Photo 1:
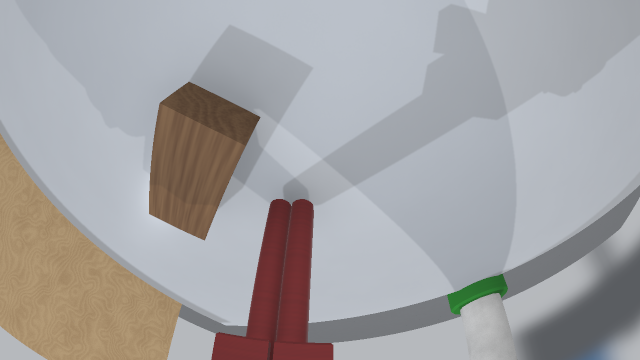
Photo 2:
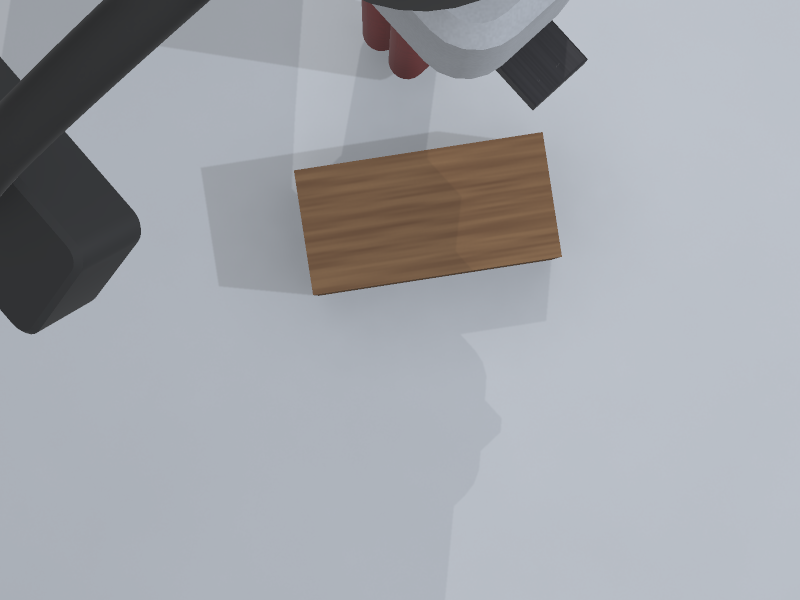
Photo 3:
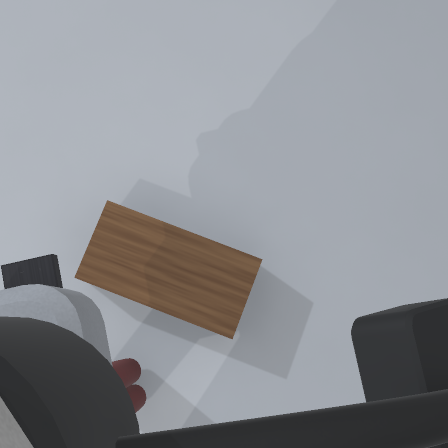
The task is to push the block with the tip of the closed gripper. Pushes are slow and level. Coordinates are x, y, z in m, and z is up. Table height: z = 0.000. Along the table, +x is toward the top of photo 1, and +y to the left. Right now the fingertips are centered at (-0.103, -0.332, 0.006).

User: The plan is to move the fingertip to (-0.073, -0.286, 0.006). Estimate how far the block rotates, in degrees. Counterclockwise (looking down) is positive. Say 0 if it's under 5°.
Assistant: 0

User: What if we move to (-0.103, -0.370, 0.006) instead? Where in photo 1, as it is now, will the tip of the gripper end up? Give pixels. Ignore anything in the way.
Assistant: (354, 208)
